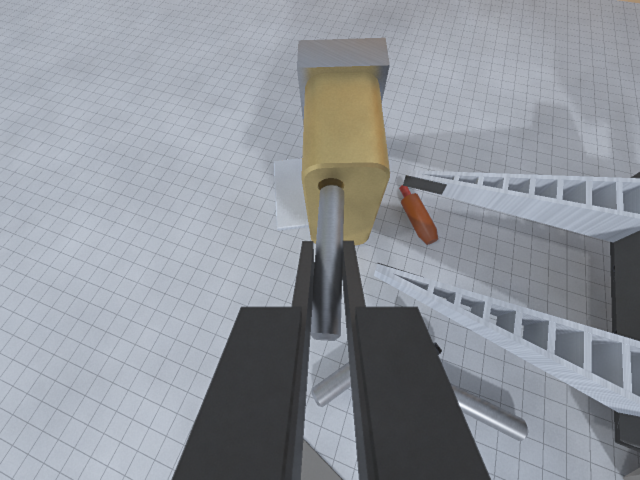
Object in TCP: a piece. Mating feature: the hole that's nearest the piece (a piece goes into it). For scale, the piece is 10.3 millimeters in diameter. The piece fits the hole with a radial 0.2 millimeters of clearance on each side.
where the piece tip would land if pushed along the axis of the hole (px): (332, 186)
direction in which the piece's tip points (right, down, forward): [0.06, -0.91, 0.41]
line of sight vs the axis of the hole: 55 degrees
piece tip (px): (332, 190)

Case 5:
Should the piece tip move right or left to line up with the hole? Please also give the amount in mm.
0.6 mm left

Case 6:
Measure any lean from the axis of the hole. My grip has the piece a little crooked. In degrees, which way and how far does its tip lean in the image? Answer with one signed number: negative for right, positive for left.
-3°

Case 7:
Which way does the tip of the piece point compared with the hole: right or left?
Right
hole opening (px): (330, 186)
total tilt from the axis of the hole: 3 degrees
